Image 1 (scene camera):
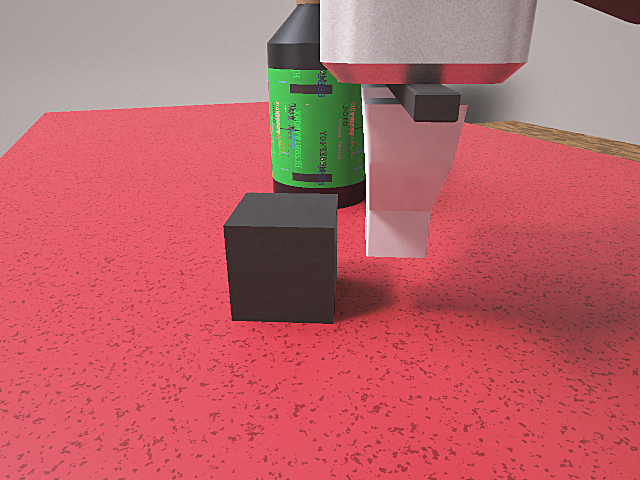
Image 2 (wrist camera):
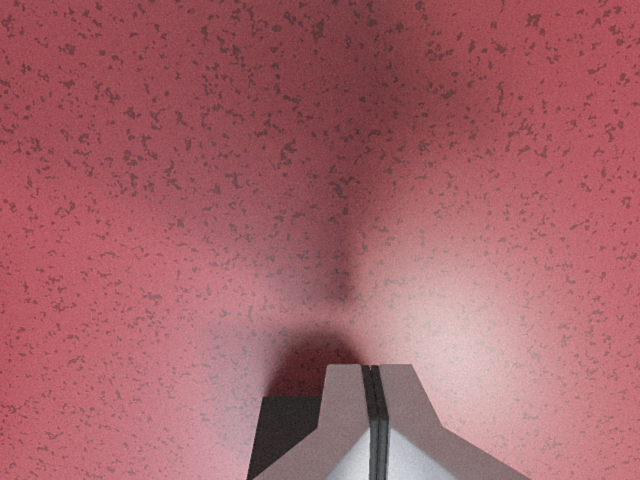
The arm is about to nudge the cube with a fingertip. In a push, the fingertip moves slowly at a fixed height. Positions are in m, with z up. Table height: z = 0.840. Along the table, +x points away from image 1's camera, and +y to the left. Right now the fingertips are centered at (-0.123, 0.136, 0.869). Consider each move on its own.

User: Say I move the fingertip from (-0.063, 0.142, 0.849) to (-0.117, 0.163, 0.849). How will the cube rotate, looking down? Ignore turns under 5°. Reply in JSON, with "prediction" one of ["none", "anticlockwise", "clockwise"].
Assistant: {"prediction": "clockwise"}

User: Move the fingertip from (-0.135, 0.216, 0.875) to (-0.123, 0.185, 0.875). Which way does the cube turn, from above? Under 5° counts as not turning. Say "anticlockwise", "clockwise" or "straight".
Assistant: anticlockwise
